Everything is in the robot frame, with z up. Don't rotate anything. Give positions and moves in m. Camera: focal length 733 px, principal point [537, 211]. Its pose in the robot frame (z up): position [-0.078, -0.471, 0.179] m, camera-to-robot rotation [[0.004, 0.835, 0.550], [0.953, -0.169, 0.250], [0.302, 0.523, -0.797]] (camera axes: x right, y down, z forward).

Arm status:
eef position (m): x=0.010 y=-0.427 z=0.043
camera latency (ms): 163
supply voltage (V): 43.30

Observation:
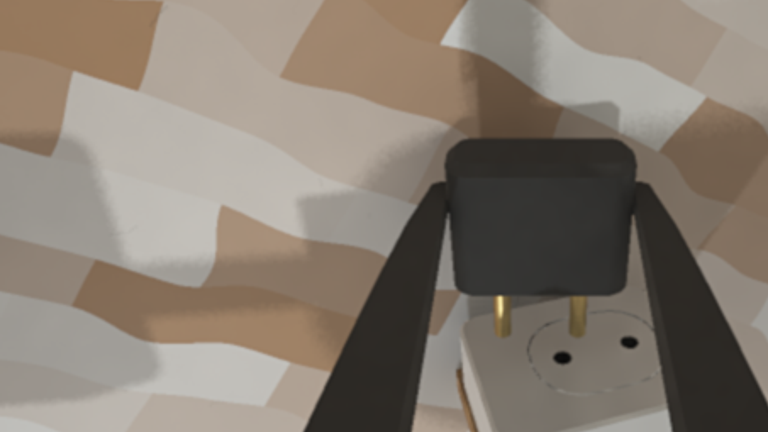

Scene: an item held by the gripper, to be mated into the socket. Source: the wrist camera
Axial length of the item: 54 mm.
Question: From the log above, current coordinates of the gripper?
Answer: x=0.010 y=-0.427 z=0.043
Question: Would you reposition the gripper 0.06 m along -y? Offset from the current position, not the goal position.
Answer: x=0.000 y=-0.060 z=0.000
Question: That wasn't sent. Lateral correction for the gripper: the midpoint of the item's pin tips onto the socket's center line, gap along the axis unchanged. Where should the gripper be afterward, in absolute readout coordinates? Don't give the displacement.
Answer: x=0.010 y=-0.412 z=0.046
